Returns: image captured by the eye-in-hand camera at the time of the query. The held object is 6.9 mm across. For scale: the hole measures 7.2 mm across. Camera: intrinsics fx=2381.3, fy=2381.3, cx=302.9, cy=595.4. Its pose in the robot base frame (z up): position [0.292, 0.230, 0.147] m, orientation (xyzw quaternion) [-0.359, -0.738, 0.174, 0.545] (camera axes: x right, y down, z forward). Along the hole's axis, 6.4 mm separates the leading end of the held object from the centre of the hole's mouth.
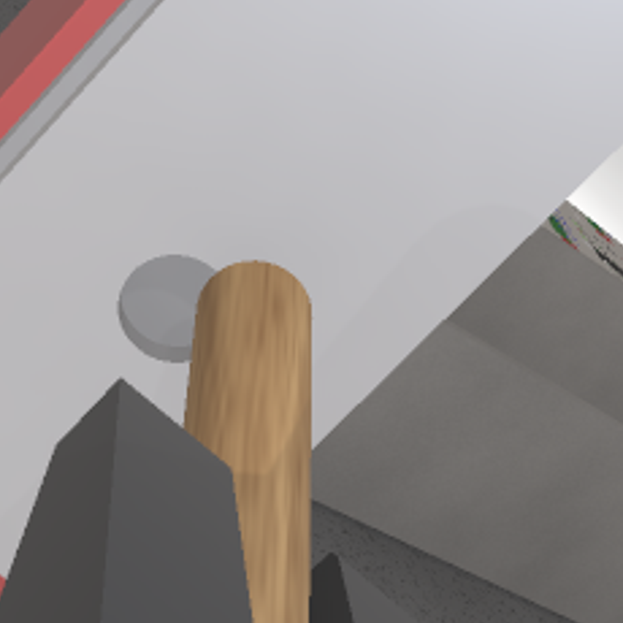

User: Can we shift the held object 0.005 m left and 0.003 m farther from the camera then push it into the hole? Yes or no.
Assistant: No. Swing the held object's back end 2° closer to the camera, pivoting on its tip. Then make that move, and guide it straight in.

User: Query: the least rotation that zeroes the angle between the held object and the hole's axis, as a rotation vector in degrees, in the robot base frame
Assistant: [0, -2, -1]

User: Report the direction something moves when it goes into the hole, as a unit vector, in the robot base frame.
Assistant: [-0.98, -0.21, 0.00]

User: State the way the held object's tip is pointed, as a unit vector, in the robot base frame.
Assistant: [-0.97, -0.23, 0.04]

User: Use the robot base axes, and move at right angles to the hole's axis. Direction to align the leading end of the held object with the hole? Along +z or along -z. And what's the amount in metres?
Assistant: 0.005 m -z

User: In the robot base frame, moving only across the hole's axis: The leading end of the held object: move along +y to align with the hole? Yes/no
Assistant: no
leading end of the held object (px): (254, 314)
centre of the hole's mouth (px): (175, 309)
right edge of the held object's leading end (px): (311, 319)
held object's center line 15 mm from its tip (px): (247, 428)
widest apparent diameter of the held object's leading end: 116 px
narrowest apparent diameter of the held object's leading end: 106 px
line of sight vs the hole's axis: 22°
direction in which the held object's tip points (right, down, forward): [0.01, -0.51, 0.86]
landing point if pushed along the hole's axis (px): (255, 275)
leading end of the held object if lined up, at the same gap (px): (171, 349)
